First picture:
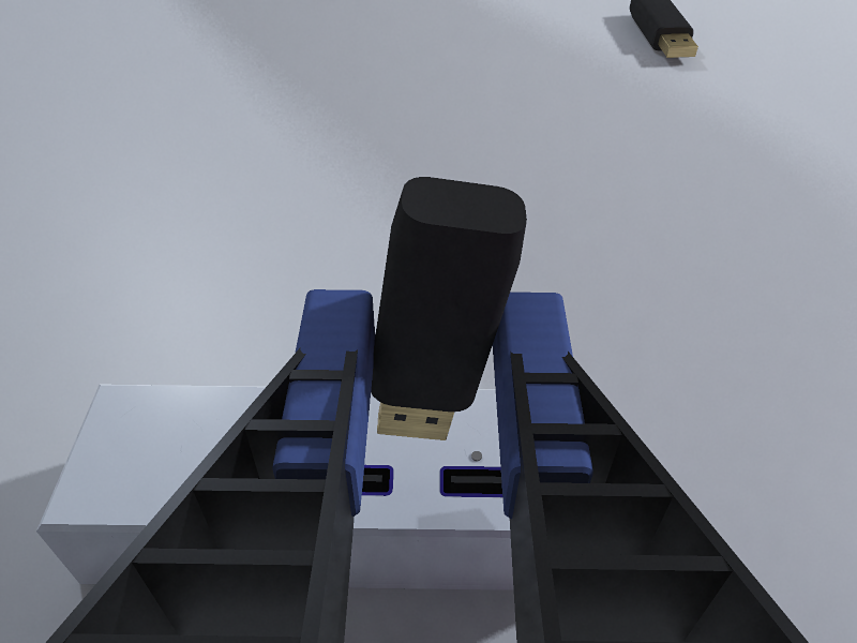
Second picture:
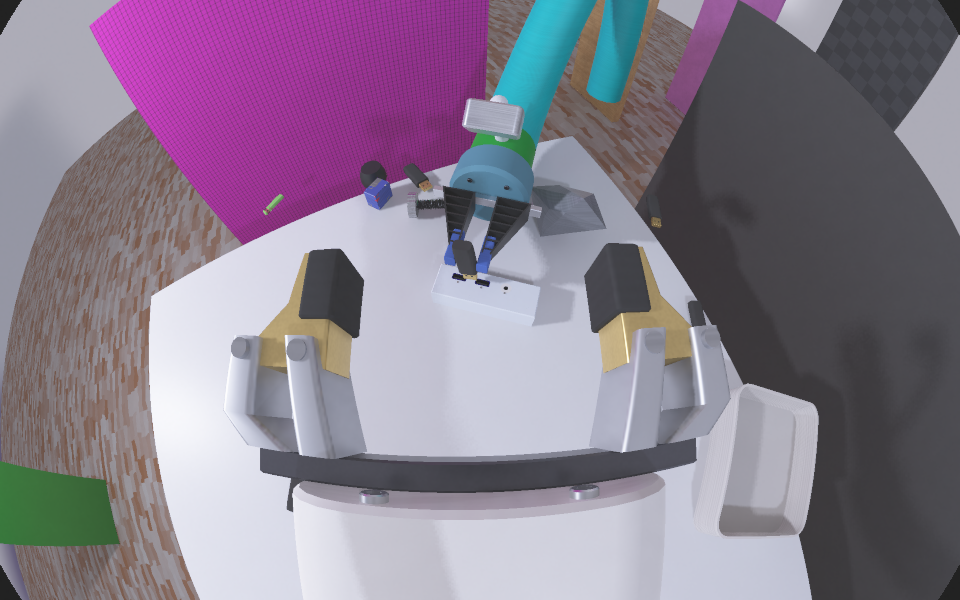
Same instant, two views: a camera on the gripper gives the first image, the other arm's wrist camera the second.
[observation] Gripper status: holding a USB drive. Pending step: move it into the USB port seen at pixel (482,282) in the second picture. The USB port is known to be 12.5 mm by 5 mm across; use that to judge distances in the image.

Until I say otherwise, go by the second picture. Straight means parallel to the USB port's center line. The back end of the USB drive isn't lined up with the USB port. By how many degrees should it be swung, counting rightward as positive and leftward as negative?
+8°
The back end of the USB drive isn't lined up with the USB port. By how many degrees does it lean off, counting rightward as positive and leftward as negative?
-8°
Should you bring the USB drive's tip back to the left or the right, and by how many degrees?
The left, 8°
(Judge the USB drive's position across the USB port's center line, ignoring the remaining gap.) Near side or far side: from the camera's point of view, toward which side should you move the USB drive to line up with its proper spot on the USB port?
Far side
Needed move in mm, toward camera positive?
-1.0 mm
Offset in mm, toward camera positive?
1.0 mm
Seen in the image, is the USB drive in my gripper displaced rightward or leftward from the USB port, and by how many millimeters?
Leftward, 10.9 mm
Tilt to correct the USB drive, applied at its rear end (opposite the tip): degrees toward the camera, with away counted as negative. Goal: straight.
3°
